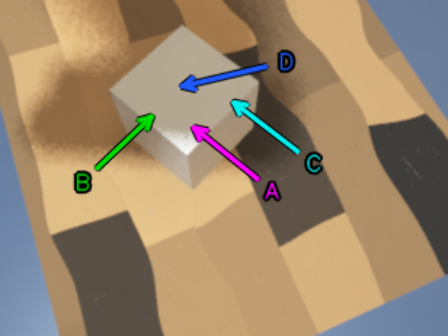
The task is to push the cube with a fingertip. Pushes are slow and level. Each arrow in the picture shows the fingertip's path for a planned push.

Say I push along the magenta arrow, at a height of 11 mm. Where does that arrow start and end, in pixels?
From [257, 178] to [194, 127]

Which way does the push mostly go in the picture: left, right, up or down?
left

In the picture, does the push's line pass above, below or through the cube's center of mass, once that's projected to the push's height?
Through it

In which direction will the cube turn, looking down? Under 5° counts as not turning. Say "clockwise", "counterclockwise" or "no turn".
no turn
